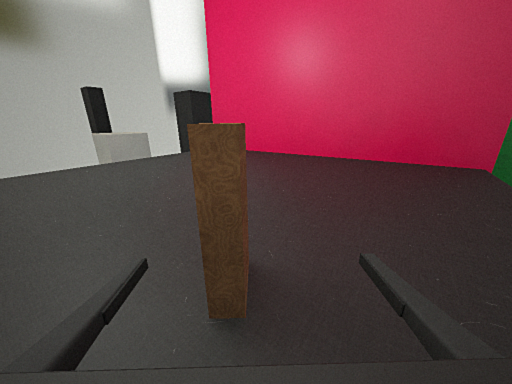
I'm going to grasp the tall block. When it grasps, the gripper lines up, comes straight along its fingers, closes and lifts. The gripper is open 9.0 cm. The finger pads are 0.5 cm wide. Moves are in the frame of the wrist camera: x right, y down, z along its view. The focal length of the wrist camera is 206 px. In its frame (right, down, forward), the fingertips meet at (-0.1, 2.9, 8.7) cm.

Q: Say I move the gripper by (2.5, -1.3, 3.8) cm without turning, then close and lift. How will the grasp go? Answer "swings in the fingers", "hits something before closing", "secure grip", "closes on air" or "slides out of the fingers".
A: hits something before closing

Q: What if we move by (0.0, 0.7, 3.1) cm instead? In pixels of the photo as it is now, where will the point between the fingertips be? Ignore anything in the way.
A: (254, 253)

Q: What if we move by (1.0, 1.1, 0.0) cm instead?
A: (278, 285)

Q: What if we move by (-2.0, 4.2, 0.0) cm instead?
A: (206, 358)

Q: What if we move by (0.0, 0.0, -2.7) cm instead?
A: (253, 289)
